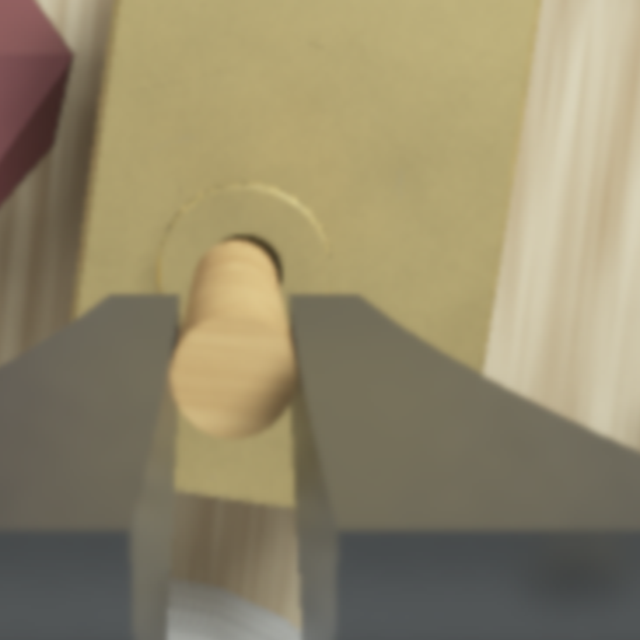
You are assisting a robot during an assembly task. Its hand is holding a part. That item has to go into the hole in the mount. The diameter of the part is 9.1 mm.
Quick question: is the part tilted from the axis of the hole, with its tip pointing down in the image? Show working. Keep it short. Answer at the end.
Tip at (234, 283)
50 mm back along its center line: (234, 374)
If it were straight, that would be at (213, 422)
The difference has a component of 47.8 px up in the image
At about 13.35 px/mm, that's 47.8 / 13.35 = 3.6 mm
Its rear end leans asin(3.6 / 50) = 4° that way, so its tip points down in the image
So: yes
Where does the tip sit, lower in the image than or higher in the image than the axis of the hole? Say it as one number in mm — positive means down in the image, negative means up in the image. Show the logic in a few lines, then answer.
Tip at (234, 283), hole at (244, 272)
Gap along the axis ≈ 15.8 mm
Pushed straight in, it lands at (238, 256)
Its miss has a component of 15.9 px up in the image
Scale that way ≈ 8.15 px/mm
Offset = 15.9 / 8.15 = 2.0 mm
So: -2.0
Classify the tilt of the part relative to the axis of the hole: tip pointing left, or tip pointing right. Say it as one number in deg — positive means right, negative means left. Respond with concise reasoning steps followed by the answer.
Tip at (234, 283)
50 mm back along its center line: (234, 374)
If it were straight, that would be at (213, 422)
The difference has a component of 20.2 px right
At about 13.56 px/mm, that's 20.2 / 13.56 = 1.5 mm
Its rear end leans asin(1.5 / 50) = 2° that way, so its tip points left
So: -2
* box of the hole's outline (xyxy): [205, 233, 283, 310]
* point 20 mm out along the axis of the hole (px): (240, 309)
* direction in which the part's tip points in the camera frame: [0.00, 0.01, 1.00]
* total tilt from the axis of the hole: 4 deg
